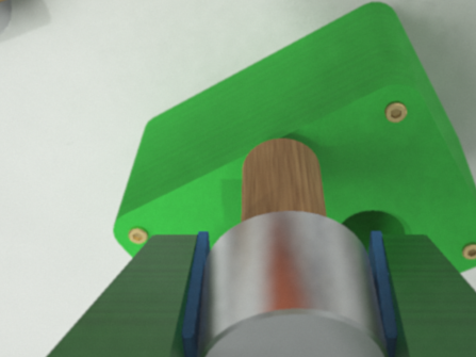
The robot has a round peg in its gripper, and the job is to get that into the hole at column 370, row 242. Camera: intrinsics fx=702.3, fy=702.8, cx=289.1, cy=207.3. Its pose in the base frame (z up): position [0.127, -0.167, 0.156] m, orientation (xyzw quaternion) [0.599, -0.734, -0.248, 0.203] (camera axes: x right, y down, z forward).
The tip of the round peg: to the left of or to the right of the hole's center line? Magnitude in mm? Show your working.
Tip at (280, 168), hole at (370, 242)
Gap along the axis ≈ 2.8 mm
Pushed straight in, it lands at (281, 160)
Its miss has a component of 83.4 px to the left
Scale that way ≈ 4.87 px/mm
Offset = 83.4 / 4.87 = 17.1 mm
Answer: Left, 17.1 mm
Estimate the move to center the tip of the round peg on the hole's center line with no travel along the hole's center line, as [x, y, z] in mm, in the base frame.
[-24.3, -14.5, 0.0]
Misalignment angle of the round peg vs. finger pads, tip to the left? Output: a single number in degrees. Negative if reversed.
2
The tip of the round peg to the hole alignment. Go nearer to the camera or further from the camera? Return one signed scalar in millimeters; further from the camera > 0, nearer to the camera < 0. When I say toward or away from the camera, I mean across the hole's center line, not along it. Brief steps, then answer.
Tip at (280, 168), hole at (370, 242)
Gap along the axis ≈ 2.8 mm
Pushed straight in, it lands at (281, 160)
Its miss has a component of 87.5 px nearer to the camera
Scale that way ≈ 3.88 px/mm
Offset = 87.5 / 3.88 = 22.6 mm
Answer: 22.6
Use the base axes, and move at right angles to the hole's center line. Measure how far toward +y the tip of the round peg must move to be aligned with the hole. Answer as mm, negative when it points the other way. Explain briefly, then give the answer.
Move to the right ≈ 17.1 mm, along [-0.11, -0.99, 0.00]
Move further from the camera ≈ 22.6 mm, along [-0.99, 0.11, 0.00]
y: 17.1 × -0.99 + 22.6 × 0.11 = -14.4 mm
Answer: -14.4
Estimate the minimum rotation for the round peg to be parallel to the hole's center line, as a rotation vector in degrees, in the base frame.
[-2, 1, 0]
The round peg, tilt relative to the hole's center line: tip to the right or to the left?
Left
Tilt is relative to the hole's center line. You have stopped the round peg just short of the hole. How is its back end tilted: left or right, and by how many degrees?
Right, 2°
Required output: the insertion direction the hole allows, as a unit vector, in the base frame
[0.00, 0.00, -1.00]
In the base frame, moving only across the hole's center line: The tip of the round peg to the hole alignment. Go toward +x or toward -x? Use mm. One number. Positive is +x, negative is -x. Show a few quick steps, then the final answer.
Move to the right ≈ 17.1 mm, along [-0.11, -0.99, 0.00]
Move further from the camera ≈ 22.6 mm, along [-0.99, 0.11, 0.00]
x: 17.1 × -0.11 + 22.6 × -0.99 = -24.3 mm
Answer: -24.3
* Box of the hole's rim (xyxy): [335, 214, 406, 268]
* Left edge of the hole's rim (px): (335, 244)
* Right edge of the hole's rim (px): (406, 239)
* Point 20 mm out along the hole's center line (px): (380, 309)
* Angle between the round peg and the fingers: 2°
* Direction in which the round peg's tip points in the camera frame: [-0.04, -0.61, 0.79]
